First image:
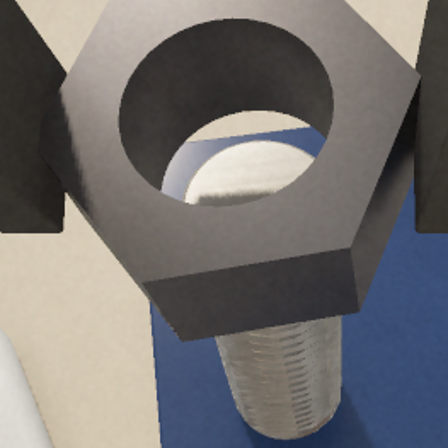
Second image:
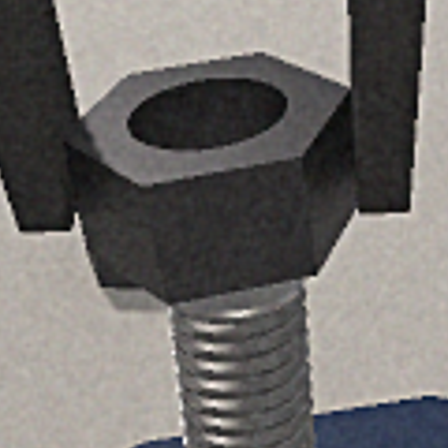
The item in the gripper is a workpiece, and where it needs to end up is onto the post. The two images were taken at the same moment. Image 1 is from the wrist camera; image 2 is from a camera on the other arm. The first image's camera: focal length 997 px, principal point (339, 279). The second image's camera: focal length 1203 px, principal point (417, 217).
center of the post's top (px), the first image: (259, 205)
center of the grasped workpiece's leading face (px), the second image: (228, 226)
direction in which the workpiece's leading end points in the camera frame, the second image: [0.07, 0.85, 0.52]
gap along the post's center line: 12.3 mm
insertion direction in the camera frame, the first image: [0.00, 0.42, 0.91]
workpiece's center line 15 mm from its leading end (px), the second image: (213, 143)
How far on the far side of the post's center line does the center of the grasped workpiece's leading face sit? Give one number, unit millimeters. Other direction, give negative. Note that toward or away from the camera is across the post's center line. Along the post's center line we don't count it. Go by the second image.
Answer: -4.7
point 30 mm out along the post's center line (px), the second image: (219, 112)
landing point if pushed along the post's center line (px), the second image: (234, 291)
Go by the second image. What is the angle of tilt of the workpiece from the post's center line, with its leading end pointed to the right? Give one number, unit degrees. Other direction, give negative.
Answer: 4
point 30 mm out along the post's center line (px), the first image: (241, 79)
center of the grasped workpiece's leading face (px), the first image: (252, 191)
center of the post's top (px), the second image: (234, 277)
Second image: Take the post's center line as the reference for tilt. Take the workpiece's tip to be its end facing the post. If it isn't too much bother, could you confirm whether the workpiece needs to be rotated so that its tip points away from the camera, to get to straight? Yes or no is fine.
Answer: No
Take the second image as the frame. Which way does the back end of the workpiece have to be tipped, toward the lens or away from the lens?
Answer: Away from the lens
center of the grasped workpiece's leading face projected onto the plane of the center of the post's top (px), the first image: (259, 234)
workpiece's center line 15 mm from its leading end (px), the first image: (233, 133)
